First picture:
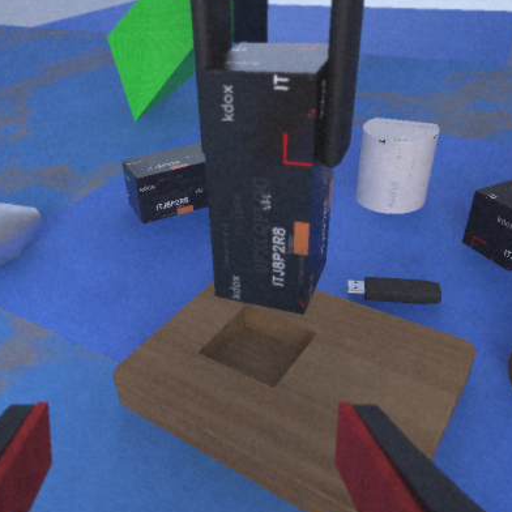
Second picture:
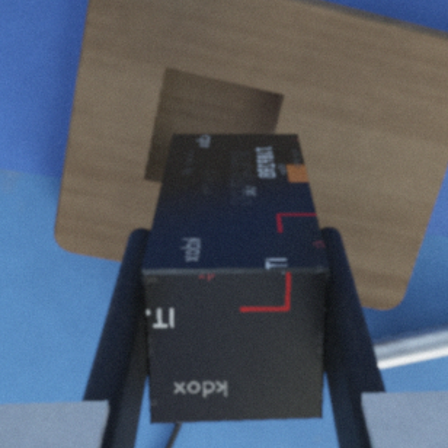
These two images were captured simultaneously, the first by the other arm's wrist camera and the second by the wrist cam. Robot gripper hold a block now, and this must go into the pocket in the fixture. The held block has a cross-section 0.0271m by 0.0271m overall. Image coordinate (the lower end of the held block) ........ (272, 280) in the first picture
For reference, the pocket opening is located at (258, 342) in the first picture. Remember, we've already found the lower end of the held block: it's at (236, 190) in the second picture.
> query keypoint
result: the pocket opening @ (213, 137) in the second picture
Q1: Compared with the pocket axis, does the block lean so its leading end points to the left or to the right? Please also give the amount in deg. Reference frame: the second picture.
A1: 0°
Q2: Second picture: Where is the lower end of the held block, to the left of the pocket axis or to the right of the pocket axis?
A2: Right
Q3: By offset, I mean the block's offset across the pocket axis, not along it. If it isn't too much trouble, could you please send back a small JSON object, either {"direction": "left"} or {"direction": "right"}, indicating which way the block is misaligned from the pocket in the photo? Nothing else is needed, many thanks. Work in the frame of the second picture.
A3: {"direction": "right"}
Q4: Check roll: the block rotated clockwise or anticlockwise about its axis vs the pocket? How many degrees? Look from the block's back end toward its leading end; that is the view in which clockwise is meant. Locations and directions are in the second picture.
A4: 13° anticlockwise
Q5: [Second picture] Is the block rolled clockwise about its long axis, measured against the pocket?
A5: No
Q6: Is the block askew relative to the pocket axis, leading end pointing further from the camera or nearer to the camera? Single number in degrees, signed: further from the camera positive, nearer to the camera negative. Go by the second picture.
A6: 0
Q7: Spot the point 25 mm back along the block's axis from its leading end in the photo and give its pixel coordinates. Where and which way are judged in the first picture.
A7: (272, 208)
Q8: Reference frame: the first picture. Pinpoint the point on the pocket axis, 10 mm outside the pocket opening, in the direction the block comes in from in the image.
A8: (257, 321)
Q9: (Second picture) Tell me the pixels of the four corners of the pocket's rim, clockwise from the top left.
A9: (164, 66), (284, 94), (257, 202), (143, 179)
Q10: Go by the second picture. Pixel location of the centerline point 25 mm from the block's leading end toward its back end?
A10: (236, 237)
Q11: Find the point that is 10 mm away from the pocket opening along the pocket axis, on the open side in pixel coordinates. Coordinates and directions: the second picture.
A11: (212, 150)
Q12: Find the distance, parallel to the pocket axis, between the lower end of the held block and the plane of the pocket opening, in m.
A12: 0.0304 m
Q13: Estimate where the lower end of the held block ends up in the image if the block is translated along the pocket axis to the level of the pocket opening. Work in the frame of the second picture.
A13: (235, 147)
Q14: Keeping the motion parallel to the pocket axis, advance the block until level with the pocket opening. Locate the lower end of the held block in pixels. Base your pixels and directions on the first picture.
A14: (271, 351)
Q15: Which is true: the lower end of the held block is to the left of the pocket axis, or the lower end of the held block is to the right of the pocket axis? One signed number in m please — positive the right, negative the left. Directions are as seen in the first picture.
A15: +0.0047
